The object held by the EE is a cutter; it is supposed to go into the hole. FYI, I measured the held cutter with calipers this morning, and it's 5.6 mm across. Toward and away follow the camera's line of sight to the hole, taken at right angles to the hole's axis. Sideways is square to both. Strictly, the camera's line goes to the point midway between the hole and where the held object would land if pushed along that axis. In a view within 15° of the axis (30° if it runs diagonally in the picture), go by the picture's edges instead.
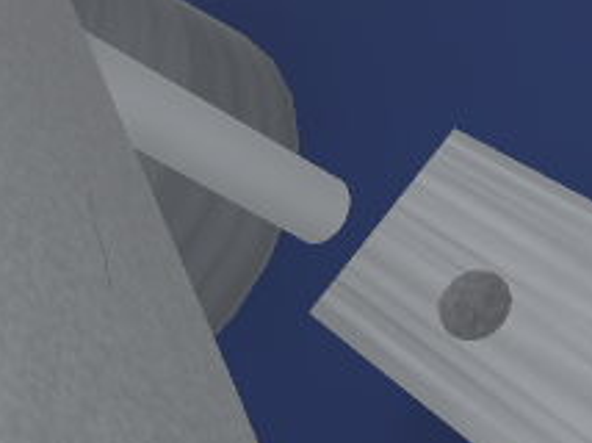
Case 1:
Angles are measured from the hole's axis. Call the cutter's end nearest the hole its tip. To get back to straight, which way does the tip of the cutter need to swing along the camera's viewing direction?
Away from the camera
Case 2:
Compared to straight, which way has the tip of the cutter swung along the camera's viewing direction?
Toward the camera
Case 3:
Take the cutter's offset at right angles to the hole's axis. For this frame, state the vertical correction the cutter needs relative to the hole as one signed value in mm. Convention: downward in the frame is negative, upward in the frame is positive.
+2 mm
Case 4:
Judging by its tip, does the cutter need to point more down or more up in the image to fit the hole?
down
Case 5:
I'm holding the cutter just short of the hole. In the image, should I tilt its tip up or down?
Down
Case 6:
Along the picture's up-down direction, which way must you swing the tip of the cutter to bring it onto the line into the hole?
Downward
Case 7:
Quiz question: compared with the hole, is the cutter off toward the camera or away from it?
Toward it
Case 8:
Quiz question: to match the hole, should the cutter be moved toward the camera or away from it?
Away from it
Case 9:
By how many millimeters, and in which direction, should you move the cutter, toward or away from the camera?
1 mm away from the camera
